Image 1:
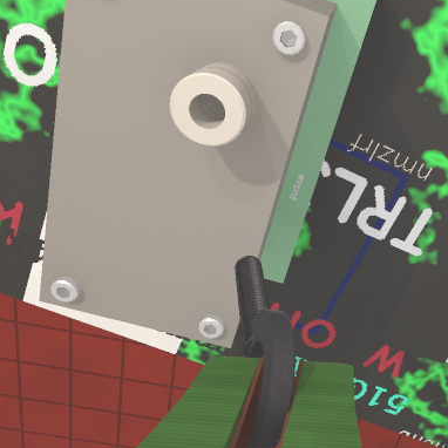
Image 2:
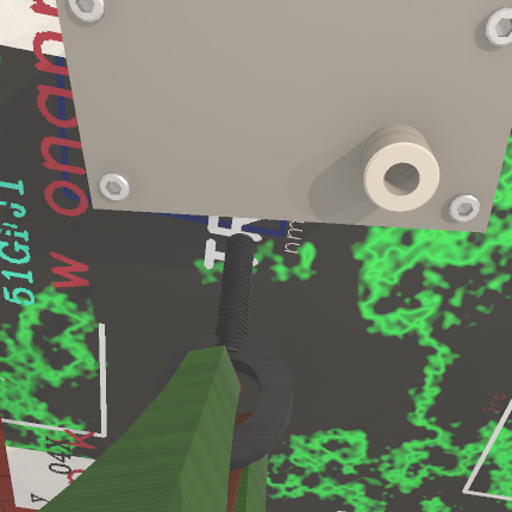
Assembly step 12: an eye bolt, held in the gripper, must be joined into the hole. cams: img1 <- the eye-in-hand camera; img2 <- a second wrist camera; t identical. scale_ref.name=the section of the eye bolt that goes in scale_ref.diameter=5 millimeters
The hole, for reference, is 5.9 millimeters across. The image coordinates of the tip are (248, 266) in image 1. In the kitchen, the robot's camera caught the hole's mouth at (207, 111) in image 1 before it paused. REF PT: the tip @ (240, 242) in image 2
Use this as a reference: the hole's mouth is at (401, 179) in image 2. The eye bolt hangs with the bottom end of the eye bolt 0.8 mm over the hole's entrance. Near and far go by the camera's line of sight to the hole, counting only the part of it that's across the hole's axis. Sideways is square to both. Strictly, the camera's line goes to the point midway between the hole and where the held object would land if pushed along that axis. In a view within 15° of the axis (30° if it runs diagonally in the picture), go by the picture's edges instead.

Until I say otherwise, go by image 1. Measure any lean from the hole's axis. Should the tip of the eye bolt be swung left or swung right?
It should be swung right.
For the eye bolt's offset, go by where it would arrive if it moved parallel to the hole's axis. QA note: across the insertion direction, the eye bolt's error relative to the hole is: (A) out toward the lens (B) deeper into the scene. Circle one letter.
B
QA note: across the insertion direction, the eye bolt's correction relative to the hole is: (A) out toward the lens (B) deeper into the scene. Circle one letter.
A
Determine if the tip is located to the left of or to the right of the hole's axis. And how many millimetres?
19.2 mm right
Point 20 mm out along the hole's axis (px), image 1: (163, 151)
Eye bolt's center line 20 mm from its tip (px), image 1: (258, 335)
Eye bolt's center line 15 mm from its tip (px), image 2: (233, 312)
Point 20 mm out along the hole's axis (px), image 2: (420, 240)
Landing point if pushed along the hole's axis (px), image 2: (241, 240)
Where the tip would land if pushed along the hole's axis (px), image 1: (249, 264)
